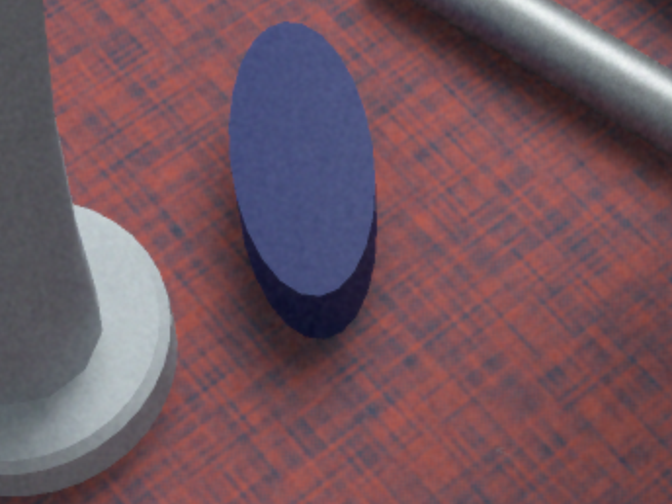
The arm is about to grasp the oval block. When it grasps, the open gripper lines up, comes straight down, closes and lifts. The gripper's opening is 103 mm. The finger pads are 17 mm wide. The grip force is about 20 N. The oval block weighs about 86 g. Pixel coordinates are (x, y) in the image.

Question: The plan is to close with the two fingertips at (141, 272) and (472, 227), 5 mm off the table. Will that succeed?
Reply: Yes.
